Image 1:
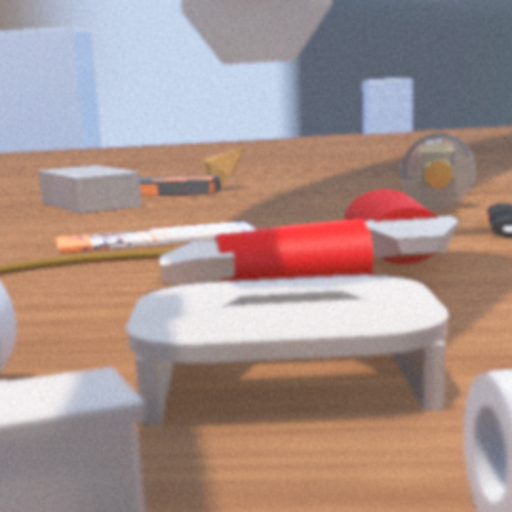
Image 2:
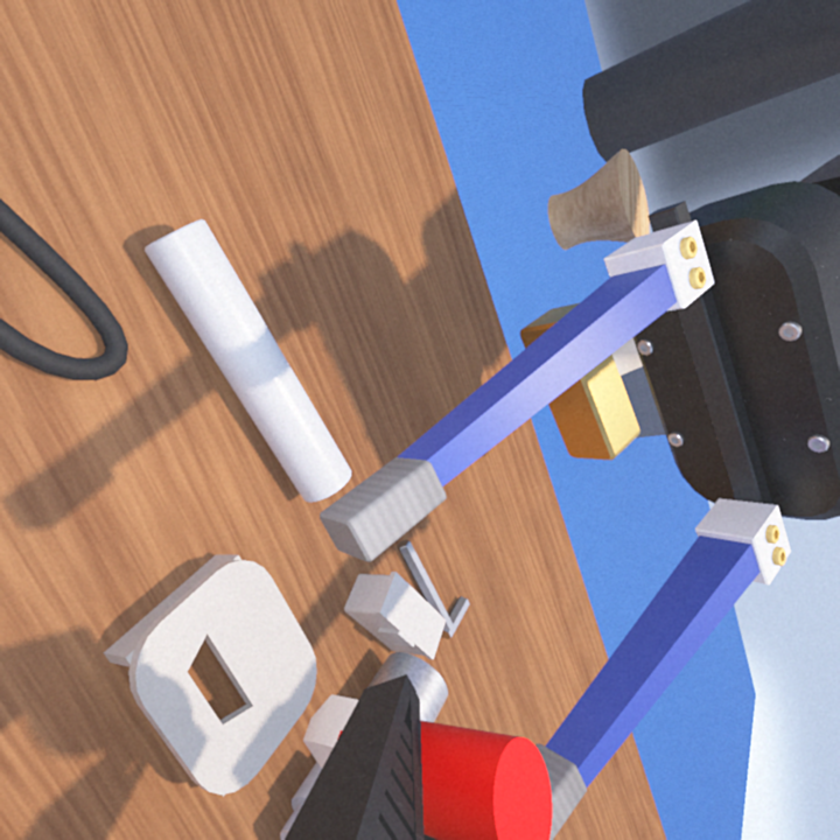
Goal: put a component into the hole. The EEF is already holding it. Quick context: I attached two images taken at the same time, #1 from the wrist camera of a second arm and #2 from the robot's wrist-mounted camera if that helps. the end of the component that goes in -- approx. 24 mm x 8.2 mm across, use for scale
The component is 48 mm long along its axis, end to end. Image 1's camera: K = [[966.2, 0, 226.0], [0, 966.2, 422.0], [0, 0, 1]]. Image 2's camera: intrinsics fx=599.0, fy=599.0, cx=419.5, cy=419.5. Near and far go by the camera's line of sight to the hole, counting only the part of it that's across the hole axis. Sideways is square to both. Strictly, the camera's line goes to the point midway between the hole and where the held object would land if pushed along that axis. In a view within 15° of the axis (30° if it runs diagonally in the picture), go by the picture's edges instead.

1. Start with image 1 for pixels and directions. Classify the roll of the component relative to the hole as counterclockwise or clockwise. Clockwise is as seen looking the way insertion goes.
counterclockwise

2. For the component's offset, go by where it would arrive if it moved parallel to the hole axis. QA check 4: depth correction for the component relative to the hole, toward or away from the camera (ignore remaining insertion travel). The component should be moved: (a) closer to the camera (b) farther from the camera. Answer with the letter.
a
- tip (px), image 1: (257, 63)
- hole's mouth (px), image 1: (292, 297)
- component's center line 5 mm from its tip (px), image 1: (256, 30)
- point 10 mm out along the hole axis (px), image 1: (290, 239)
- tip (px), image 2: (318, 745)
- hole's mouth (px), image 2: (218, 684)
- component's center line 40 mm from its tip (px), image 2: (482, 791)
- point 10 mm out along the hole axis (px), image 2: (243, 690)
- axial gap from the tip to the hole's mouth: 38 mm
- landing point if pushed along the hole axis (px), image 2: (210, 715)
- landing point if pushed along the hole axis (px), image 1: (266, 292)
